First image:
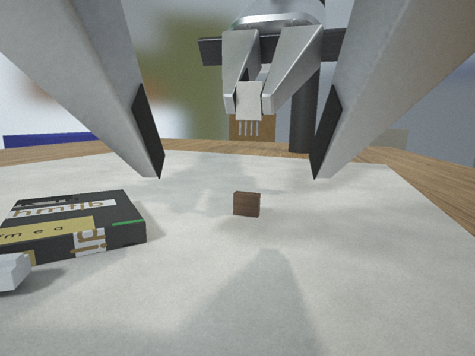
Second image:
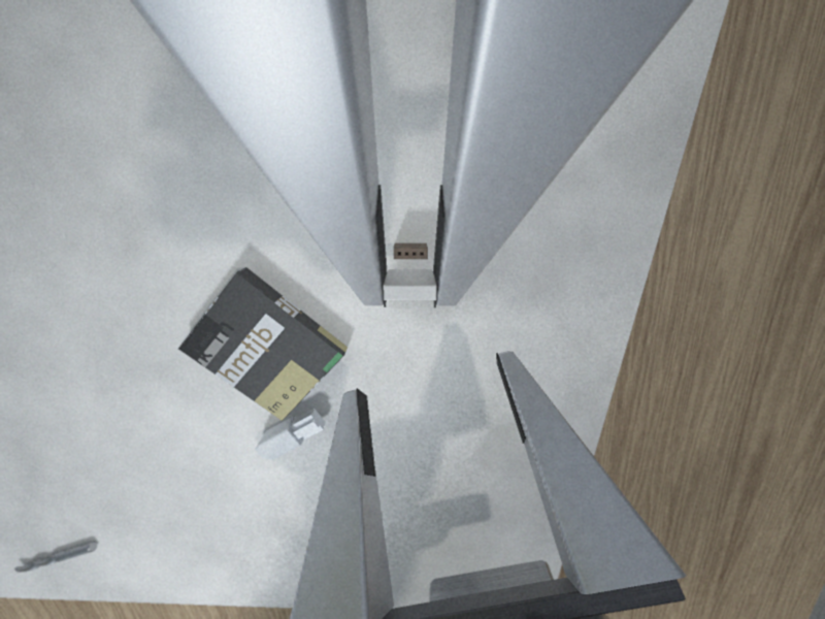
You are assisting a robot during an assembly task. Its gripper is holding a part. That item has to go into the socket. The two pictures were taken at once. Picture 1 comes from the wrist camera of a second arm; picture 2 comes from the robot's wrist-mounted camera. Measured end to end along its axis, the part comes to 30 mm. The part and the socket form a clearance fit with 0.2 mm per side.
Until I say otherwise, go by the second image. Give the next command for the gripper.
It's lined up and straight, so guide it straight in.
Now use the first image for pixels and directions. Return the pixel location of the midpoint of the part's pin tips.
(248, 135)
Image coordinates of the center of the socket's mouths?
(247, 192)
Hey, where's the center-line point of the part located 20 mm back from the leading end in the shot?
(249, 100)
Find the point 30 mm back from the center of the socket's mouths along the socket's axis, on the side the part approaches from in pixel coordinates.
(248, 144)
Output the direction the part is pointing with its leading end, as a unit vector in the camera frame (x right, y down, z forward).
[-0.02, 0.98, 0.22]
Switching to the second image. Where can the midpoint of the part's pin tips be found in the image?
(410, 270)
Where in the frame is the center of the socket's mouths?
(410, 253)
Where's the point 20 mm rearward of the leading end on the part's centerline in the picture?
(410, 283)
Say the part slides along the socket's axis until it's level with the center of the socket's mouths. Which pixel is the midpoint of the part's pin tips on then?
(410, 253)
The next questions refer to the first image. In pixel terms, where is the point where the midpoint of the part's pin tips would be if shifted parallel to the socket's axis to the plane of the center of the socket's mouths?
(246, 192)
